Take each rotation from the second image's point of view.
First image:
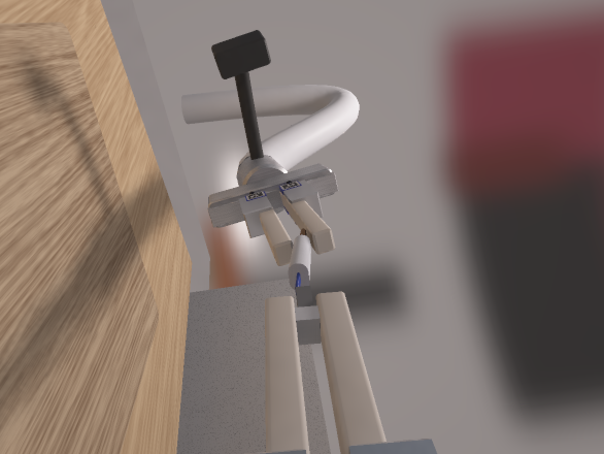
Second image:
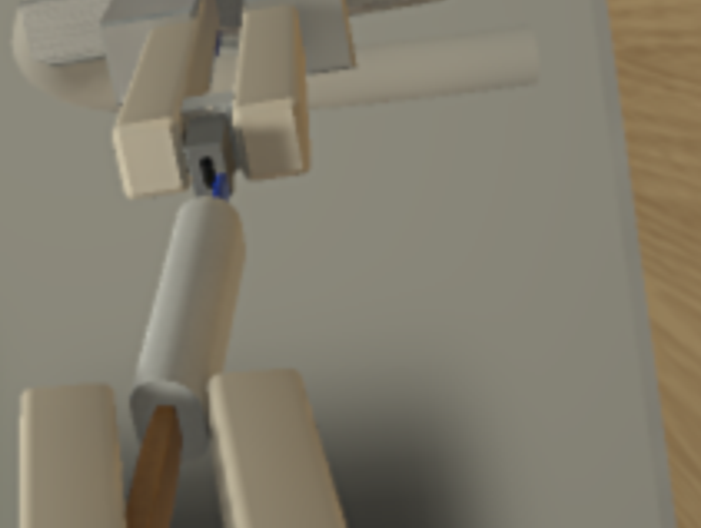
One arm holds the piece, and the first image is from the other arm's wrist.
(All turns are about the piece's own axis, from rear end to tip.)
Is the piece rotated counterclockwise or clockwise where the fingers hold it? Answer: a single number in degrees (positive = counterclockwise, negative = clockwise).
+7

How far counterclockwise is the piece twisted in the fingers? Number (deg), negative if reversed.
+7
